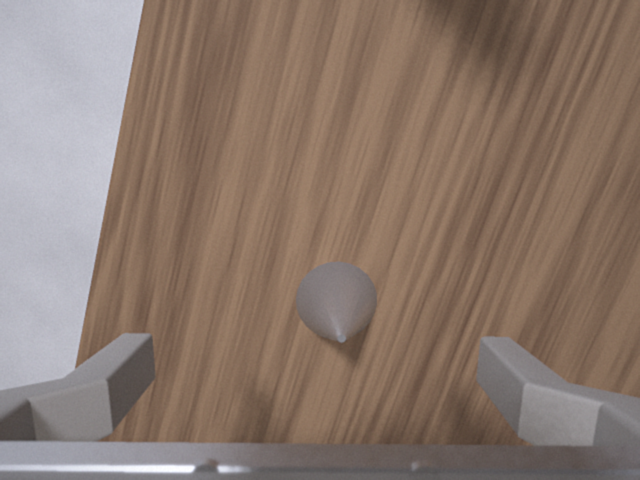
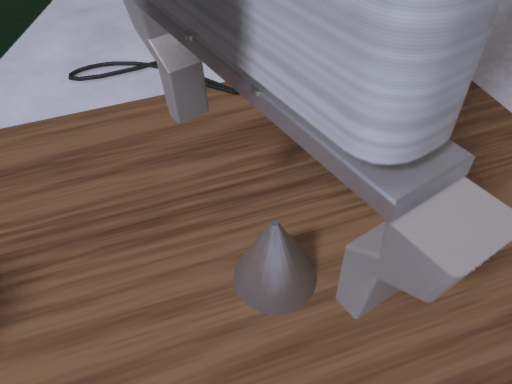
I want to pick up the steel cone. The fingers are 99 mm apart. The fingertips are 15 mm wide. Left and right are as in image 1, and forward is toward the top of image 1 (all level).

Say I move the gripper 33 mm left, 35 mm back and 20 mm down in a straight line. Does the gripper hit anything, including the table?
No
